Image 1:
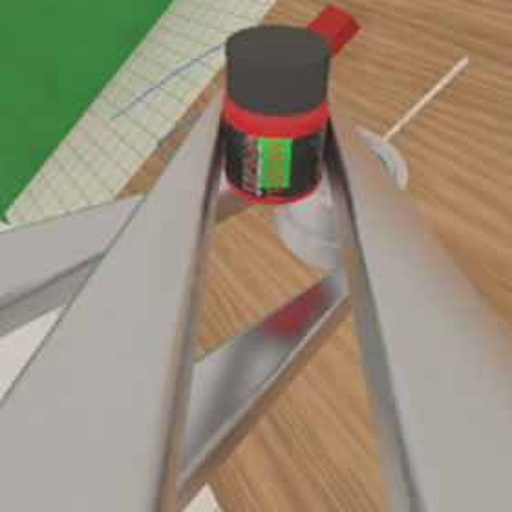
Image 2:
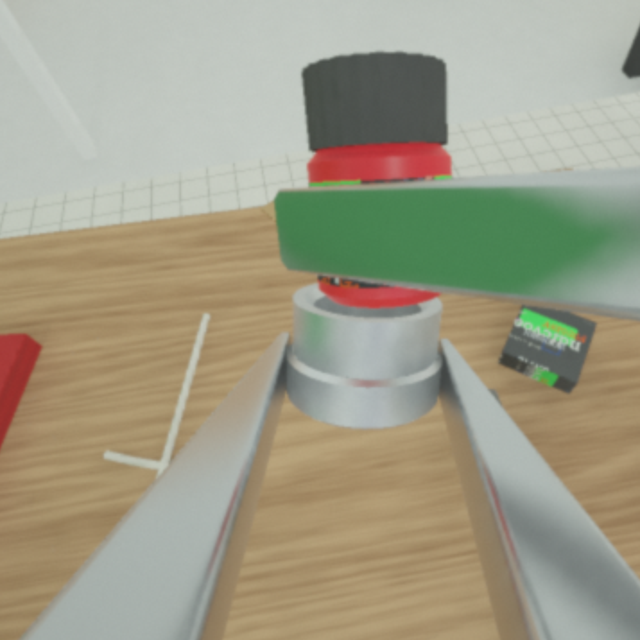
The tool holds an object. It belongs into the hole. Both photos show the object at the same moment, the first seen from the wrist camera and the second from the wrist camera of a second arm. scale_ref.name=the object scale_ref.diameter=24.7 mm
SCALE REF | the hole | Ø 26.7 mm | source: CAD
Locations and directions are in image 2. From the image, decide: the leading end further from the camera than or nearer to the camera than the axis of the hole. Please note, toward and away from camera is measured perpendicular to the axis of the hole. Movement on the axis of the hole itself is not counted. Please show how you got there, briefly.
Image 2: leading end at (386, 292), hole at (368, 298)
Image 1: leading end at (273, 178), hole at (346, 162)
Let g be the gap along the axis, d the offset away from image 2's camera, and s the offset to the right in image 2
s ≈ 3.8 mm
In image 2 it looks 1.2 mm out along the axis: 0.96 g + 0.28 d = 1.2
In image 1 it looks -17.4 mm across the axis (right is positive): 0.73 d + 0.69 s = -17.4
Solving: g = 9.2 mm, d = -27.4 mm
Final answer: Nearer

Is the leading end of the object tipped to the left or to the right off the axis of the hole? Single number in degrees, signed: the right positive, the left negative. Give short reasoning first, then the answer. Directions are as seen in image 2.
Leading end at (386, 292)
30 mm back along its center line: (376, 118)
If it were straight, that would be at (398, 117)
The difference has a component of 21.3 px to the left
At about 6.03 px/mm, that's 21.3 / 6.03 = 3.5 mm
Its back end leans asin(3.5 / 30) = 7° that way, so its leading end points to the right
Final answer: +7

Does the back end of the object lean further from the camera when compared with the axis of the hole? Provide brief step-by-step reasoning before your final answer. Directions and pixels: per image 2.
If it were straight, the object would be seen about 75° from end-on
It's seen about 76° from end-on
Its back end leans 76 - 75 = 1° further from the camera, so its leading end points nearer to the camera
Final answer: Yes

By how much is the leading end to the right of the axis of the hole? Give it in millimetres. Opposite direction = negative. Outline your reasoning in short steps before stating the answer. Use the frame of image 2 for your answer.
Leading end at (386, 292), hole at (368, 298)
Gap along the axis ≈ 9.2 mm
Pushed straight in, it lands at (383, 339)
Its miss has a component of 17.3 px to the right
Scale that way ≈ 4.58 px/mm
Offset = 17.3 / 4.58 = 3.8 mm
Final answer: +3.8

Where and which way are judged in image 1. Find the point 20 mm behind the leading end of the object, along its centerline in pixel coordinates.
(276, 110)

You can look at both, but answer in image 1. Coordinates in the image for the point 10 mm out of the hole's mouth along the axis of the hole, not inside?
(351, 137)

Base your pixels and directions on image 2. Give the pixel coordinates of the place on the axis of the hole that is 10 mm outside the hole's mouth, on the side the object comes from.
(370, 258)

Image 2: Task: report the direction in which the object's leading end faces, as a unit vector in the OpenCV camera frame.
[0.05, 0.96, 0.28]

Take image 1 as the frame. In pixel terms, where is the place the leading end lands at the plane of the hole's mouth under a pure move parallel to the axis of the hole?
(271, 202)
